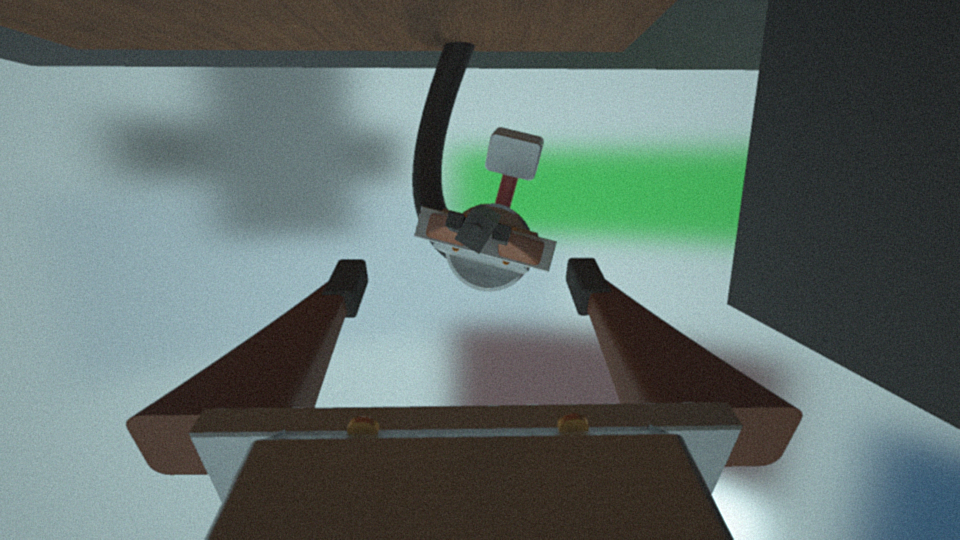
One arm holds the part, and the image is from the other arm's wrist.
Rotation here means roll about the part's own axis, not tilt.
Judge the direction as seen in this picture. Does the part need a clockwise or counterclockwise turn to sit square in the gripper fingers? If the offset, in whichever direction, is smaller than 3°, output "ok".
Counterclockwise
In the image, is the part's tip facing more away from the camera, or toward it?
Toward
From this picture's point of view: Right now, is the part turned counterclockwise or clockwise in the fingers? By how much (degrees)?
17° clockwise
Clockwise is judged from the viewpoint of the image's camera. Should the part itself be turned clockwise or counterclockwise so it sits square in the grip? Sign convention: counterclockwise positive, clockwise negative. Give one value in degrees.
+17
